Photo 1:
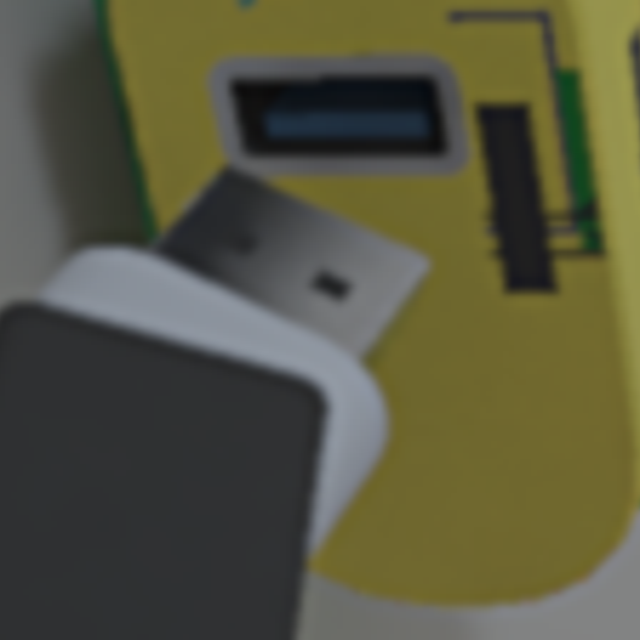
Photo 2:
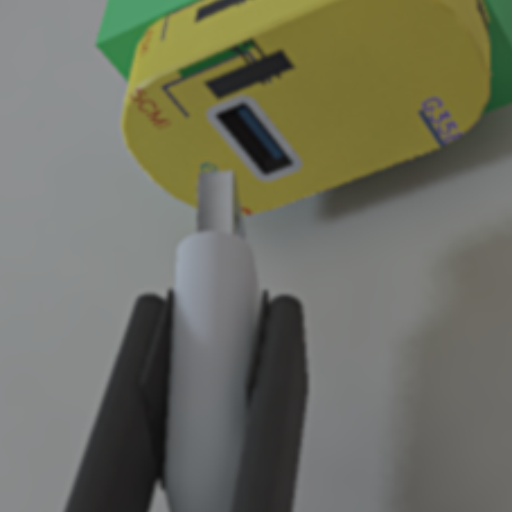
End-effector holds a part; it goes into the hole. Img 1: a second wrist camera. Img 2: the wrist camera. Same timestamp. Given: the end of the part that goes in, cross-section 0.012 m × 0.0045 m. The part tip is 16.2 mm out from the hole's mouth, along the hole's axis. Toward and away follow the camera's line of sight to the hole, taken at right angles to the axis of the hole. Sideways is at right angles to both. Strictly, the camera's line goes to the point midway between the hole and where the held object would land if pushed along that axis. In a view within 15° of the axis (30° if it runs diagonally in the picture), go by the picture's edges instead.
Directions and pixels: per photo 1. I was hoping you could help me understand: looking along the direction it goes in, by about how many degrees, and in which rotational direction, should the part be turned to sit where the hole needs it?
26.9° counterclockwise
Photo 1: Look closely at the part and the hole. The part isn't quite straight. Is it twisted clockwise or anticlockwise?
clockwise
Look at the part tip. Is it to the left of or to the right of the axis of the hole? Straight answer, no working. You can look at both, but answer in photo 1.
right
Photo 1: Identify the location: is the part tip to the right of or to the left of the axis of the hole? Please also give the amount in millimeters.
right, 2.9 mm
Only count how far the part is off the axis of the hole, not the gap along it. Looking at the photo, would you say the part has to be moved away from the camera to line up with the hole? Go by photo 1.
Yes
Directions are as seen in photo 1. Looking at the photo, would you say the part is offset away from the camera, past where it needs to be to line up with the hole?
No
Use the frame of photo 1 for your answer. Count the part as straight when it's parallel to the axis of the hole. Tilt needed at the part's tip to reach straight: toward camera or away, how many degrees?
Away, 5.5°
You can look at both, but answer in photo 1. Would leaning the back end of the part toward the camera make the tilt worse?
No
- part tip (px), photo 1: [318, 241]
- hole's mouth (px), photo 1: [339, 116]
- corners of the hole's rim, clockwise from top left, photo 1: [226, 76], [438, 72], [452, 156], [243, 158]
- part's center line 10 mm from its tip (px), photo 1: [239, 340]
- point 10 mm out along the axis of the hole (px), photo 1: [282, 194]
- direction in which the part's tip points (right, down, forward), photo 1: [0.31, -0.59, 0.75]
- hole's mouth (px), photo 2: [255, 139]
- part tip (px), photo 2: [222, 202]
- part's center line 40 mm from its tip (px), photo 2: [216, 473]
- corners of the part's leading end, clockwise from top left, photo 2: [197, 171], [234, 169], [246, 232], [211, 234]
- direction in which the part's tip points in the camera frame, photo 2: [-0.08, -0.83, 0.55]
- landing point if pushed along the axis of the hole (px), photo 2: [235, 119]
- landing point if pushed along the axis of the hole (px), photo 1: [408, 109]
